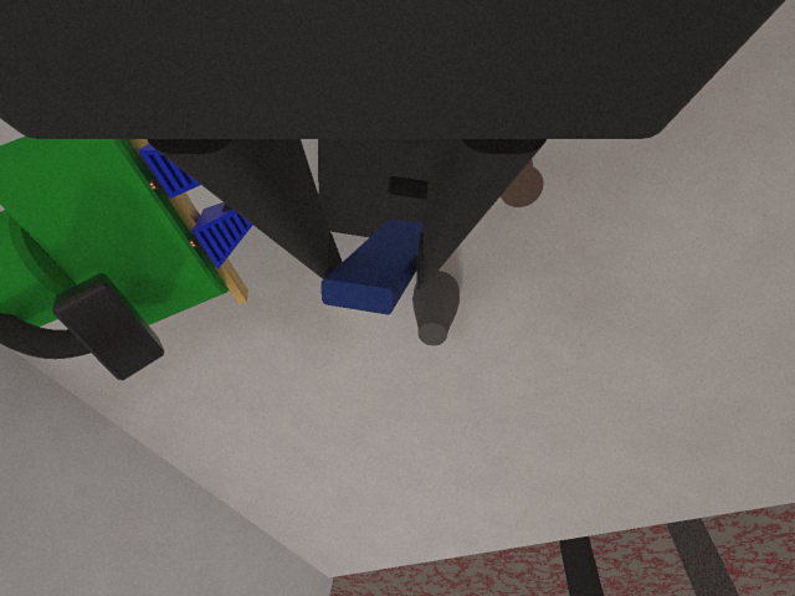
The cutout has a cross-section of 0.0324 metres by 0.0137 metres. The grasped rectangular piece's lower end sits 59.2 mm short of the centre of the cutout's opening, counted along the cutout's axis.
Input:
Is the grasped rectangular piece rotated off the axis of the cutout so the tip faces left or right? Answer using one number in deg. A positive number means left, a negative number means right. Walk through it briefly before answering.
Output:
Tip at [410, 231]
50 mm back along its center line: [387, 259]
If it were straight, that would be at [400, 272]
The difference has a component of 16.1 px left
At about 2.0 px/mm, that's 16.1 / 2.0 = 8.0 mm
Its back end leans asin(8.0 / 50) = 9° that way, so its tip points right
Answer: -9
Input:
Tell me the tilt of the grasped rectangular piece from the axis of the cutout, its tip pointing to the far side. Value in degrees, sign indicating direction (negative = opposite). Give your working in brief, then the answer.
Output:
Tip at [410, 231]
50 mm back along its center line: [387, 259]
If it were straight, that would be at [400, 272]
The difference has a component of 7.6 px to the near side
At about 1.74 px/mm, that's 7.6 / 1.74 = 4.4 mm
Its back end leans asin(4.4 / 50) = 5° that way, so its tip points to the far side
Answer: +5
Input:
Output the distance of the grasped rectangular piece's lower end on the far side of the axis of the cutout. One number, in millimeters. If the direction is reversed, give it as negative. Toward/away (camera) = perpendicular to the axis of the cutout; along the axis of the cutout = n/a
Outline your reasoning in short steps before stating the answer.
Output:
Tip at [410, 231], cutout at [410, 188]
Gap along the axis ≈ 59.2 mm
Pushed straight in, it lands at [419, 198]
Its miss has a component of 6.9 px to the far side
Scale that way ≈ 1.34 px/mm
Offset = 6.9 / 1.34 = 5.1 mm
Answer: +5.1
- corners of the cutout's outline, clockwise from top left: [388, 175], [433, 181], [430, 200], [387, 194]
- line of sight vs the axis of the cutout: 19°
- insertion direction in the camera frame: [0.13, -0.55, 0.82]
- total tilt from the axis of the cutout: 11°
